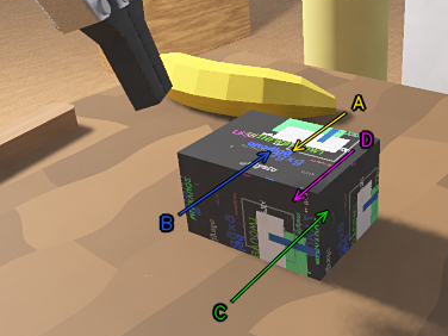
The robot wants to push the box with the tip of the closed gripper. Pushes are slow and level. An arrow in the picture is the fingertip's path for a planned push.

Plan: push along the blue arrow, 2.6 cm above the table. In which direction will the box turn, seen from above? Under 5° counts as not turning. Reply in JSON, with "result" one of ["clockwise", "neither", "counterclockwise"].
{"result": "clockwise"}
